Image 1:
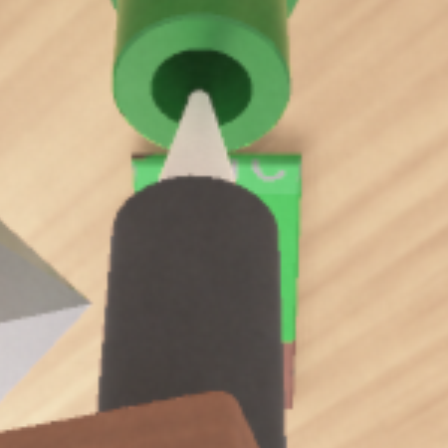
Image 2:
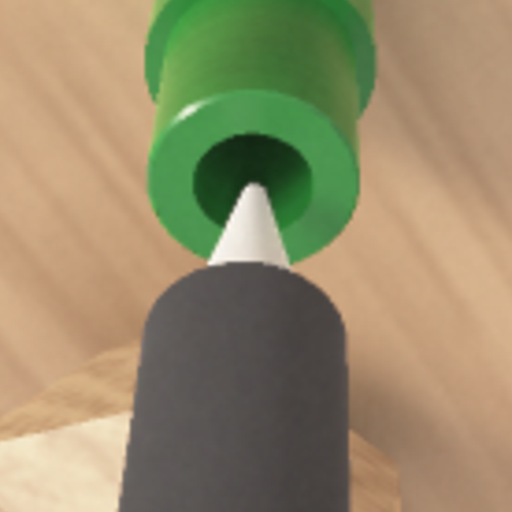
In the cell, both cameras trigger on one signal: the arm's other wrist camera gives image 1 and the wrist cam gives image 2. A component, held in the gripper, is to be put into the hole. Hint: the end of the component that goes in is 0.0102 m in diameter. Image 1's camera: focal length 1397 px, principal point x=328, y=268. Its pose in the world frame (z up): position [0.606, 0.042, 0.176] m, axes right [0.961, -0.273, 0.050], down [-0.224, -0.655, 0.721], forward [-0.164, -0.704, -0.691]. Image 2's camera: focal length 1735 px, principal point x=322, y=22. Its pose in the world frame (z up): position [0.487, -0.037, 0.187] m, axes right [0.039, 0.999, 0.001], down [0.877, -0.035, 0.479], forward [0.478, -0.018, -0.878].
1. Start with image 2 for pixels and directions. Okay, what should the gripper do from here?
It's lined up and straight, so push it straight in.
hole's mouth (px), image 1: x=201, y=89
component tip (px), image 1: x=199, y=98
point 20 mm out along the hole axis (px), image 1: x=199, y=220
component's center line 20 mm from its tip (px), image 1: x=196, y=231
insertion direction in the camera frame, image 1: [-0.05, -0.72, 0.69]
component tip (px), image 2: x=254, y=194
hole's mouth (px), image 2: x=253, y=185
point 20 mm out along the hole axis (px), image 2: x=244, y=328
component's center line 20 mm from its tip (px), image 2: x=245, y=339
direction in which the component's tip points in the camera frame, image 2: [0.00, -0.48, 0.88]
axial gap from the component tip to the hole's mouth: 1.7 mm
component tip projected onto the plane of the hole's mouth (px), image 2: x=254, y=183
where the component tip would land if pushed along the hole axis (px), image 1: x=199, y=88
